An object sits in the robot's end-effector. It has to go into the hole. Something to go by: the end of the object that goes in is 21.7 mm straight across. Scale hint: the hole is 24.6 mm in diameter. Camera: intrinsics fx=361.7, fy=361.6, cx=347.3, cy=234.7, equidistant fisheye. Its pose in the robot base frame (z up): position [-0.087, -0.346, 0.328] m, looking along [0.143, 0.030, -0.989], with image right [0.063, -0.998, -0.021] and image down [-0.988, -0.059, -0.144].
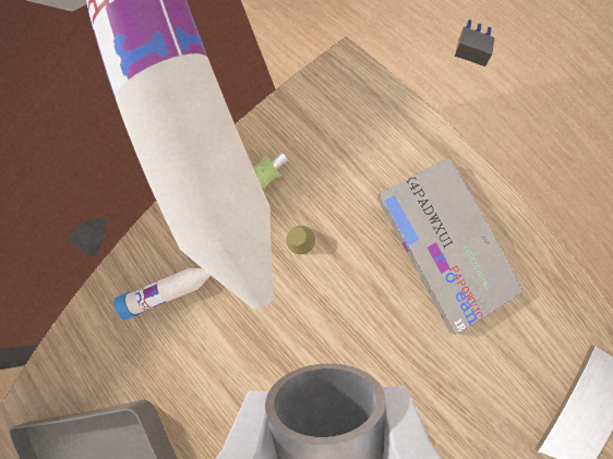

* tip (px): [263, 302]
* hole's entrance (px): [324, 399]
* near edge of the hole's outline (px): [333, 436]
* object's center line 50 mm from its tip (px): [169, 98]
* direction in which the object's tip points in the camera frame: [0.37, 0.89, 0.28]
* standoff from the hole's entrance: 23.5 mm
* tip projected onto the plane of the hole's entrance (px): [276, 380]
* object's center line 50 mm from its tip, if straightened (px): [241, 73]

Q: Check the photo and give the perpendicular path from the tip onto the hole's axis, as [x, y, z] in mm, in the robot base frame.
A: [-1.8, -13.3, 6.2]

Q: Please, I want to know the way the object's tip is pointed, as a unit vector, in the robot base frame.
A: [-0.81, -0.41, -0.41]

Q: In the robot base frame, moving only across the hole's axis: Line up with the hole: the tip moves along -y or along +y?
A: -y

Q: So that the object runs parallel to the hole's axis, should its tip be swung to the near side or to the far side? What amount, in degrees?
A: far side, 4°

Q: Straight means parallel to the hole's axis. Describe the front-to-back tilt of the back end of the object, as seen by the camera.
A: Leaning away from the camera

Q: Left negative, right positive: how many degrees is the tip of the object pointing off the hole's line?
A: 19°

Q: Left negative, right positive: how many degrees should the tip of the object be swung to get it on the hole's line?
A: -19°

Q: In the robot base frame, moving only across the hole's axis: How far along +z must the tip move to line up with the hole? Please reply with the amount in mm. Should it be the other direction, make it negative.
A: 6.2

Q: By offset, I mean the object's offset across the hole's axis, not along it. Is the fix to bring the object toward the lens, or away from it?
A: Toward the lens, 9.5 mm.

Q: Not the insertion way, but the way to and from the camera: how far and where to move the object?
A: 9.5 mm closer to the camera
